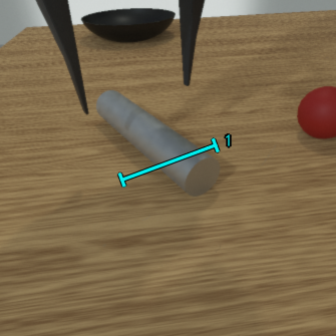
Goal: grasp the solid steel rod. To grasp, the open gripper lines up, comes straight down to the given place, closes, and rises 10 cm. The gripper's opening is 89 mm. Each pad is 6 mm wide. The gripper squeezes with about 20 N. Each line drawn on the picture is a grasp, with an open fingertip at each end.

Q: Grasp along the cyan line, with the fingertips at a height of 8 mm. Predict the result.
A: It swings in the fingers, since they grip too far from its center of mass.
